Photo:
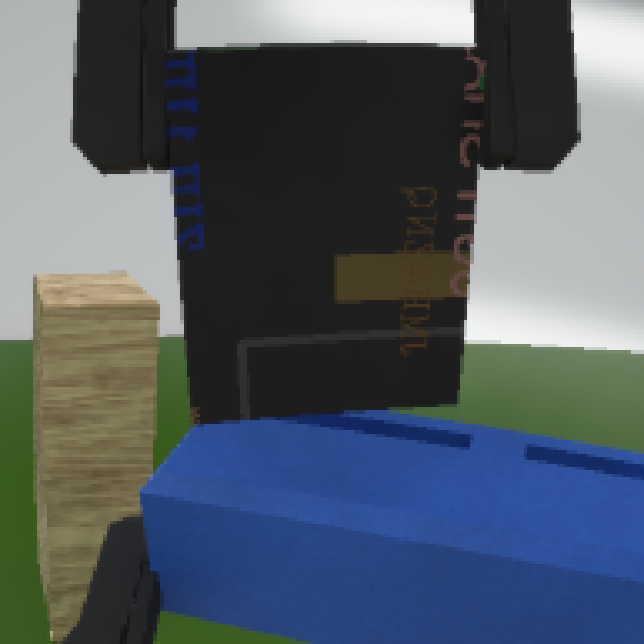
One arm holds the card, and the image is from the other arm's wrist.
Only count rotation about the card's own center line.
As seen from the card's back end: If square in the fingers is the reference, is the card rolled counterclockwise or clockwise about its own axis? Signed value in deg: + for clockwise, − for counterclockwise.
-7.2
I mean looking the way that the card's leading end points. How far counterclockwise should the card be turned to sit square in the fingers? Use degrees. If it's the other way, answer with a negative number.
-7.2
